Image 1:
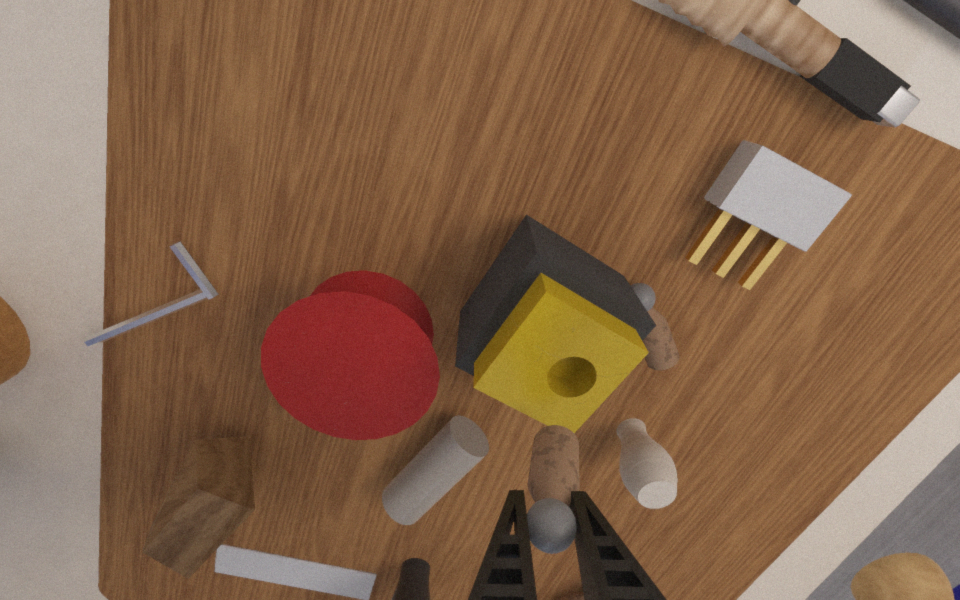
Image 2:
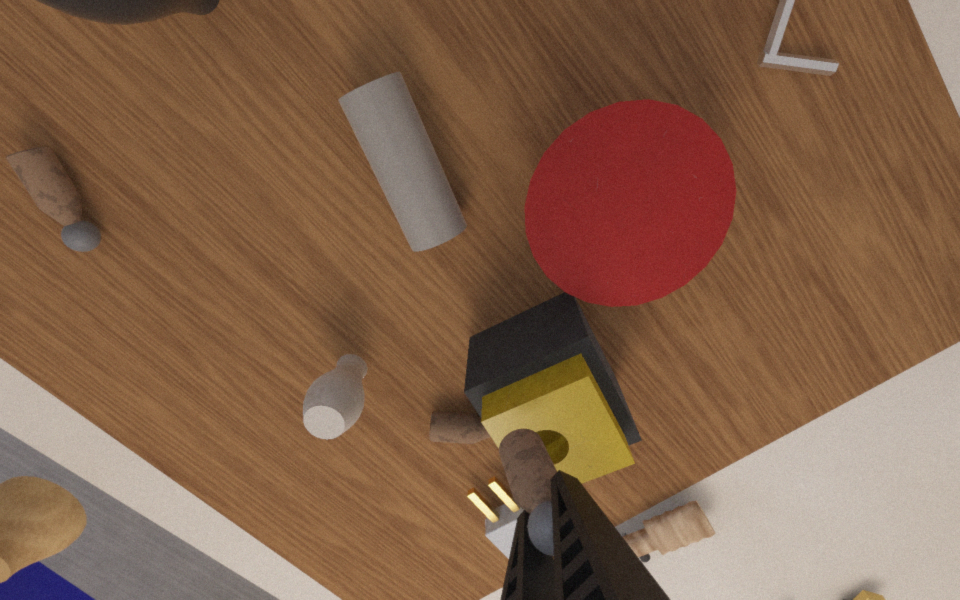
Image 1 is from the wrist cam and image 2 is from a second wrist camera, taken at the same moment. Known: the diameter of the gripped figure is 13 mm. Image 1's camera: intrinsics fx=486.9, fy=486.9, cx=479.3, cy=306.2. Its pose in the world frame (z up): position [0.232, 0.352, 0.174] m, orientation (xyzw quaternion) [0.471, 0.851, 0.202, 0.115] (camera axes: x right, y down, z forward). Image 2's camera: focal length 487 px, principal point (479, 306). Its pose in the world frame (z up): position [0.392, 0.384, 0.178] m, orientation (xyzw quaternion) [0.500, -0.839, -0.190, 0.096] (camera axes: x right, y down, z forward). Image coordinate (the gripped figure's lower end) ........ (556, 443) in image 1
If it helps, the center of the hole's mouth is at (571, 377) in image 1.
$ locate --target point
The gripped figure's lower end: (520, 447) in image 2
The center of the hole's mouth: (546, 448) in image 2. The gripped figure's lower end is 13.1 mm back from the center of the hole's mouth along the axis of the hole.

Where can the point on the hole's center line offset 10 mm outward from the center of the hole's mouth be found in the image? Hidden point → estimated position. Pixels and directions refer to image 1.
(577, 398)
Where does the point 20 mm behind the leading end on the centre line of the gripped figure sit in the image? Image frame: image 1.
(552, 491)
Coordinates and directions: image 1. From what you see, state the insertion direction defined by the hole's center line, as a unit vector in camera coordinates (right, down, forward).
[0.01, -0.45, 0.89]
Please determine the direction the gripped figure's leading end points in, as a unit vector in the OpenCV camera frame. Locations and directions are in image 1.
[0.18, -0.34, 0.92]
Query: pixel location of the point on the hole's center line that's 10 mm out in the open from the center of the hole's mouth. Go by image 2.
(549, 470)
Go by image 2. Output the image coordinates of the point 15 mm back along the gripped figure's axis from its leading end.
(534, 480)
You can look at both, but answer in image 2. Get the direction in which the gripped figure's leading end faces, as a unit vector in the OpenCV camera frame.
[-0.16, -0.32, 0.93]
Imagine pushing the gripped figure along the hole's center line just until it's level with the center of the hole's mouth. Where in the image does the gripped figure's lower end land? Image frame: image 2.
(518, 418)
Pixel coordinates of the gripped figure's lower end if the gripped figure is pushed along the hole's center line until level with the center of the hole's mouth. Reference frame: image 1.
(550, 414)
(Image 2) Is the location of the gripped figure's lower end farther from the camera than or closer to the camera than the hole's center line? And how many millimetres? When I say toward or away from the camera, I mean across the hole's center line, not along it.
12.6 mm closer
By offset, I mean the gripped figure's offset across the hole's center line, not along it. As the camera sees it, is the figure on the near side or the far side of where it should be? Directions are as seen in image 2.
the near side
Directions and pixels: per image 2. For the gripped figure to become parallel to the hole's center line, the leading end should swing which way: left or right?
Right
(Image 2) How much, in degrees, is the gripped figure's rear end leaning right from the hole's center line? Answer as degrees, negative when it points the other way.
12
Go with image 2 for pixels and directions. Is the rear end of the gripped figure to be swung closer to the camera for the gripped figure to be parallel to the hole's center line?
No
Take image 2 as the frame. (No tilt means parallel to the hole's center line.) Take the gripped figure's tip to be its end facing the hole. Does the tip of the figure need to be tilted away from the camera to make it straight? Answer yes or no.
no
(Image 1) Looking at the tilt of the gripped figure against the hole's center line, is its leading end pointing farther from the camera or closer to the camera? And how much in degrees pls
9° farther
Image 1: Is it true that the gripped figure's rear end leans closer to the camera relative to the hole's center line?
Yes
